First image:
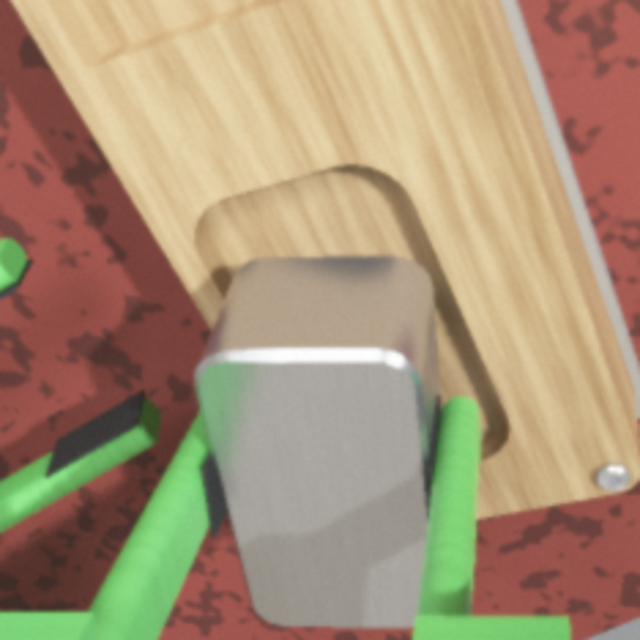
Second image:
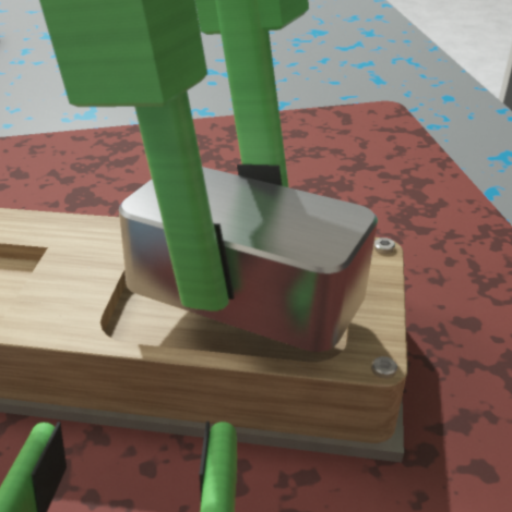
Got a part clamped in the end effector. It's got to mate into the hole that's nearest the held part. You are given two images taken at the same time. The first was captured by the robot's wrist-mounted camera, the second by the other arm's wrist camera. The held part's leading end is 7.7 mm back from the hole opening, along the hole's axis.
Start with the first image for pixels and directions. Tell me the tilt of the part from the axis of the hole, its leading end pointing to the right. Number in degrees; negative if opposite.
-2
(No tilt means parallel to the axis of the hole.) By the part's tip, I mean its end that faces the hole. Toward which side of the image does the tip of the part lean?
Left
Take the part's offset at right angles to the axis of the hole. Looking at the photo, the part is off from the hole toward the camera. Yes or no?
No
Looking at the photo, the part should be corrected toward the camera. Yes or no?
Yes
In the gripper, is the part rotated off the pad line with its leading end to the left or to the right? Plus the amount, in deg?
0°
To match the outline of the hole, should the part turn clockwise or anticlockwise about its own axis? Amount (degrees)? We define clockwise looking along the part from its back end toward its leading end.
Anticlockwise, 17°
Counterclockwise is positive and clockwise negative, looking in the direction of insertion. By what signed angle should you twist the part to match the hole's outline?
+17°
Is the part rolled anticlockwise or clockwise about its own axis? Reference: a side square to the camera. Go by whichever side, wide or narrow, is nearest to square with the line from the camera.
Anticlockwise
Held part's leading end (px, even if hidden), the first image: (349, 397)
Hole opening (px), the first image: (360, 341)
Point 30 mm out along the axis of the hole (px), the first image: (324, 472)
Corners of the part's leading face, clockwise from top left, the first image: (234, 259), (425, 256), (445, 512), (286, 512)
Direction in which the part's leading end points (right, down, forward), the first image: [0.04, -0.55, 0.84]
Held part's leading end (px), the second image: (244, 290)
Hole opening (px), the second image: (227, 304)
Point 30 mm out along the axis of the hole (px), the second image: (225, 208)
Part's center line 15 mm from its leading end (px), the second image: (246, 240)
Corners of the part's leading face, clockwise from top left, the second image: (122, 289), (179, 236), (367, 290), (326, 357)
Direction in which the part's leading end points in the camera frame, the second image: [0.00, 0.79, 0.62]
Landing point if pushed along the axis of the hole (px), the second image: (244, 313)
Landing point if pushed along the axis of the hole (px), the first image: (357, 367)
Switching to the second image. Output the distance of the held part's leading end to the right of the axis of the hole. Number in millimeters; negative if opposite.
4.5
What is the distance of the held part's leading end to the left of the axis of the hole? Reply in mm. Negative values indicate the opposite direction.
-4.5
